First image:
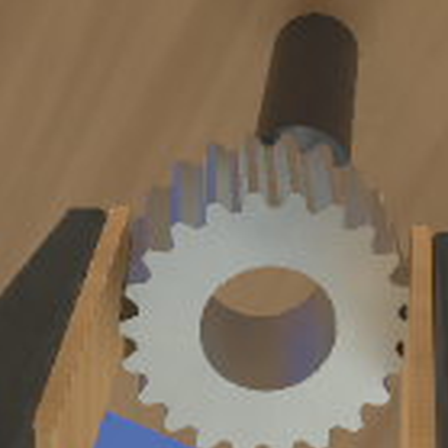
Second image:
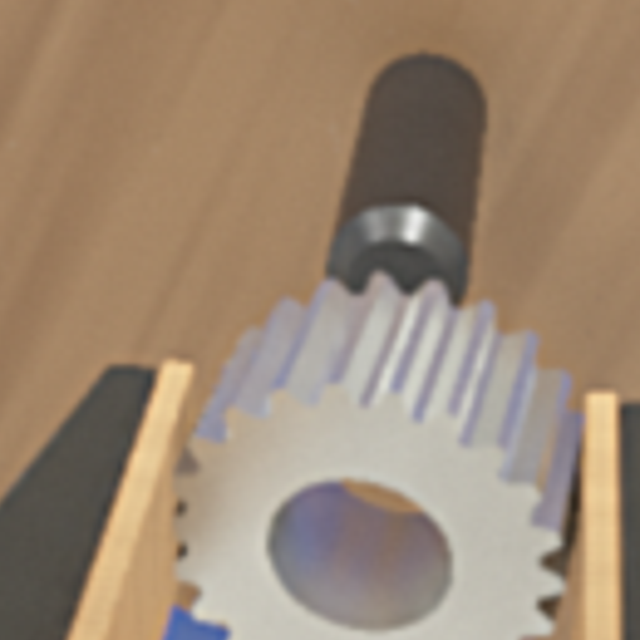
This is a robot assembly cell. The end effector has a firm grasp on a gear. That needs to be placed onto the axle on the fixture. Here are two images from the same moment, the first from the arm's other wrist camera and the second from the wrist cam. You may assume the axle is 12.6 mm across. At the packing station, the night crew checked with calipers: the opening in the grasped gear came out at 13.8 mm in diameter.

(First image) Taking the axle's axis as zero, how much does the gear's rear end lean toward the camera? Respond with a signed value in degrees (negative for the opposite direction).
5
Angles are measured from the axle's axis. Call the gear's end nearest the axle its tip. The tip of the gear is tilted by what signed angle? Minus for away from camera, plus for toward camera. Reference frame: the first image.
-5°
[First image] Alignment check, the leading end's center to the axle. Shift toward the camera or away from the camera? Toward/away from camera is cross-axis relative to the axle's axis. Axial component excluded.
Away
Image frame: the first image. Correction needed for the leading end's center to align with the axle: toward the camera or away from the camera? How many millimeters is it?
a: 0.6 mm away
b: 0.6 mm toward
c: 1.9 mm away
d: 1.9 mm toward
c
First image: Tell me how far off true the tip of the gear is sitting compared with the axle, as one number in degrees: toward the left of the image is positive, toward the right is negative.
7°
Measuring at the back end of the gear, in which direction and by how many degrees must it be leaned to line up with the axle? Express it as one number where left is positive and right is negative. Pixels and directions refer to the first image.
+7°
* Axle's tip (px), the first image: (297, 180)
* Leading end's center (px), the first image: (262, 258)
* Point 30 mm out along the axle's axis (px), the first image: (278, 314)
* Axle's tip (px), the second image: (395, 283)
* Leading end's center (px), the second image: (402, 440)
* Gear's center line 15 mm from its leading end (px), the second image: (360, 554)
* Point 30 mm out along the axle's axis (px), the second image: (364, 462)
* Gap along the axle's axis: 22.7 mm
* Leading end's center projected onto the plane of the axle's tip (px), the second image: (421, 307)
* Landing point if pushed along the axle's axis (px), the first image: (279, 162)
